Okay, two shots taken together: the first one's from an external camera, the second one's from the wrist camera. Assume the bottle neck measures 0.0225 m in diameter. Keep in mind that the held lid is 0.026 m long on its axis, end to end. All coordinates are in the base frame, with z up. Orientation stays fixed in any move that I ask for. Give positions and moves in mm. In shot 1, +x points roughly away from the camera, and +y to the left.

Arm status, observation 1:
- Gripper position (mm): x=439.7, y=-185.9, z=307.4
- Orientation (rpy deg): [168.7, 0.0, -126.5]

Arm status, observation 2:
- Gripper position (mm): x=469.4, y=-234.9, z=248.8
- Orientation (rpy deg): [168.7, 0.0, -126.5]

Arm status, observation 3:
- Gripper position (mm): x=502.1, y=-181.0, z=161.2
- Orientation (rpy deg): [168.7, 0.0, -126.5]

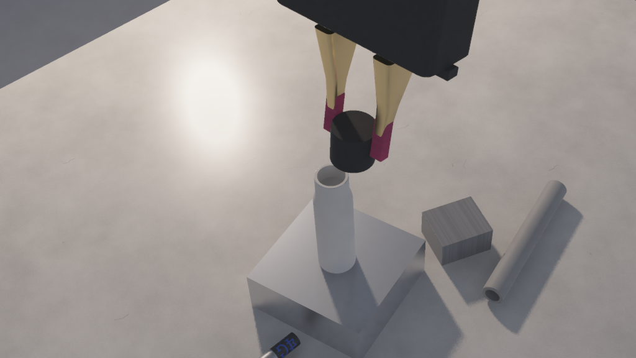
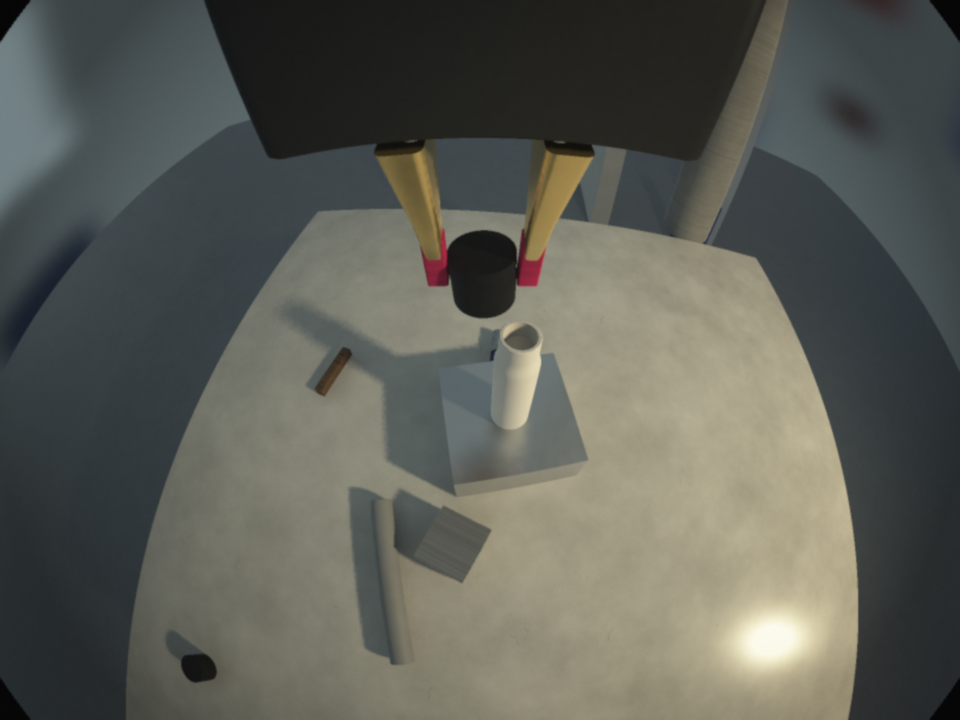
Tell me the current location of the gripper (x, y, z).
x=502.1, y=-181.0, z=161.2

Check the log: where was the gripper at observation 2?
x=469.4, y=-234.9, z=248.8
